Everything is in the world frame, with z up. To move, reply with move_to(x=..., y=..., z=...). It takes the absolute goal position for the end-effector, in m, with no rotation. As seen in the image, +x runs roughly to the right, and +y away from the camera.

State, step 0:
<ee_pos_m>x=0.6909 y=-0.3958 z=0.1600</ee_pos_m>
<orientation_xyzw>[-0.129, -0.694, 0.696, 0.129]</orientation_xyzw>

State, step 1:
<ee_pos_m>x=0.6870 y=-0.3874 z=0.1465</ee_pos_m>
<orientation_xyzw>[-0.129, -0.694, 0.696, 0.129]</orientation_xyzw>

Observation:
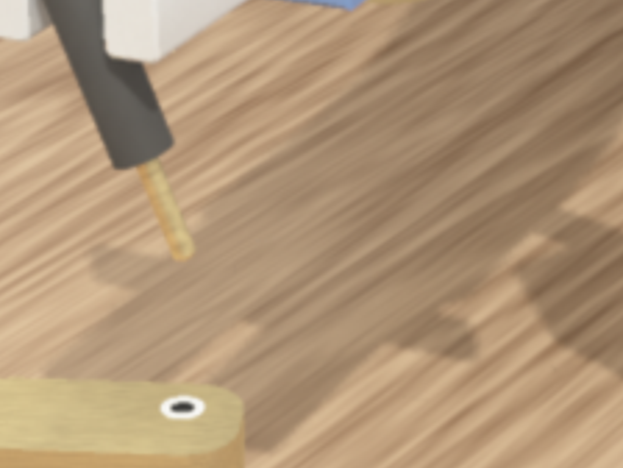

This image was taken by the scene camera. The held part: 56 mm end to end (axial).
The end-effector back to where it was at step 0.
move_to(x=0.6909, y=-0.3958, z=0.1600)

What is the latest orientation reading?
[-0.129, -0.694, 0.696, 0.129]

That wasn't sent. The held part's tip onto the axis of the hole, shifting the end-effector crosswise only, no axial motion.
move_to(x=0.6860, y=-0.3905, z=0.1465)
